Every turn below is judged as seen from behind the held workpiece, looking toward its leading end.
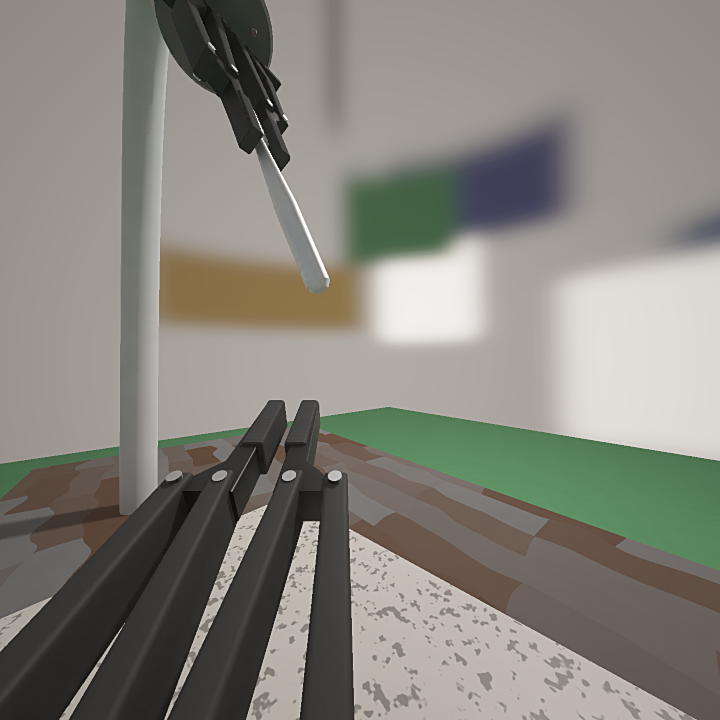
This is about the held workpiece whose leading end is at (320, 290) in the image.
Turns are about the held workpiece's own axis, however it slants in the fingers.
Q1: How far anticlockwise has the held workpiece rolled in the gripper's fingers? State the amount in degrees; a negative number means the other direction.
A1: 19
